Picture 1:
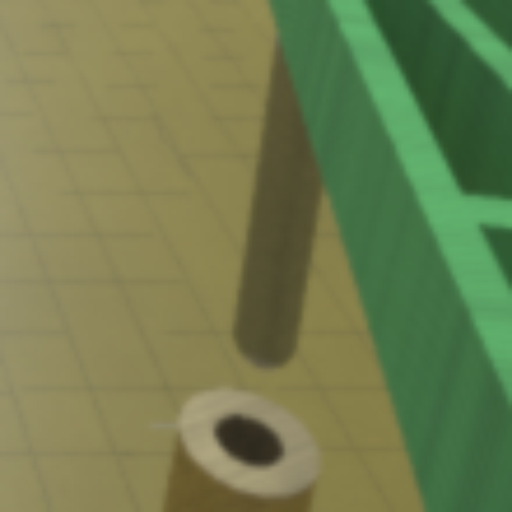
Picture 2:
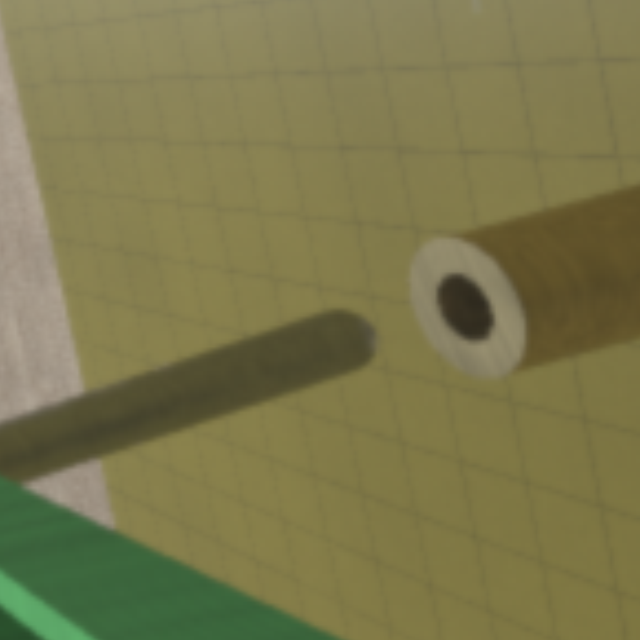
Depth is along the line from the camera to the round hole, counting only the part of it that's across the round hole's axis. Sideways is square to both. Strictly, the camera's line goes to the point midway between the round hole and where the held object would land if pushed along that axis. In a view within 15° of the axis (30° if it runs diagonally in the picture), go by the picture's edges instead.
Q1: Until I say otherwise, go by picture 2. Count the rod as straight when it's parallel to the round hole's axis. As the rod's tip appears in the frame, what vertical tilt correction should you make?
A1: Tip tilted down
